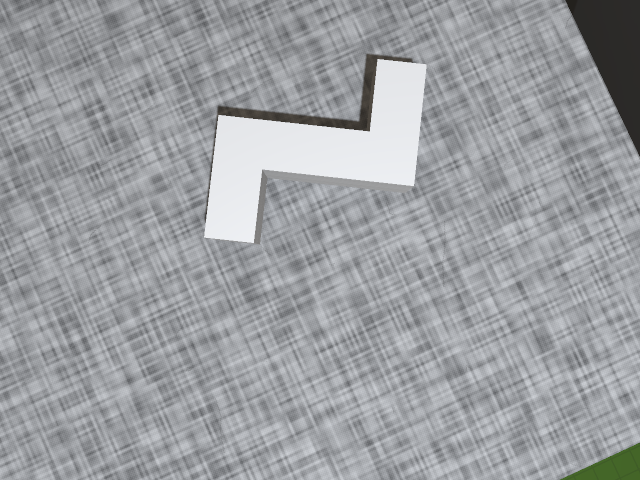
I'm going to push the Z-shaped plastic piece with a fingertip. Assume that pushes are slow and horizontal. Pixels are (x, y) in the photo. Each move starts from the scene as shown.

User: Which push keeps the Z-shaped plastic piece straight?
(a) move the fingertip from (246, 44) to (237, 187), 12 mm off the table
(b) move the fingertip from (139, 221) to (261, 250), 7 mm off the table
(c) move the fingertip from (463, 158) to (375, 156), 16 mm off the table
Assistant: (c)

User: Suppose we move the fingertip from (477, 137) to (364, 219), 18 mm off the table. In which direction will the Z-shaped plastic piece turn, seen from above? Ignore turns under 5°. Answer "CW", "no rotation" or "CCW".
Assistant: CW

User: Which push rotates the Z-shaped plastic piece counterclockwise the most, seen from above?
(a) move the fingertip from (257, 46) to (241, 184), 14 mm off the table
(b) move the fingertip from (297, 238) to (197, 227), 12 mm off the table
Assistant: (a)

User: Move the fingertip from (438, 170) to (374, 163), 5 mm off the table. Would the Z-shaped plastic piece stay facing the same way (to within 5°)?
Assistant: Yes.

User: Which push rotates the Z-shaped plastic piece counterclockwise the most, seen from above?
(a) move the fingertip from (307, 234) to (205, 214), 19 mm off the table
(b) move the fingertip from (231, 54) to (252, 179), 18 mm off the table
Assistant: (b)
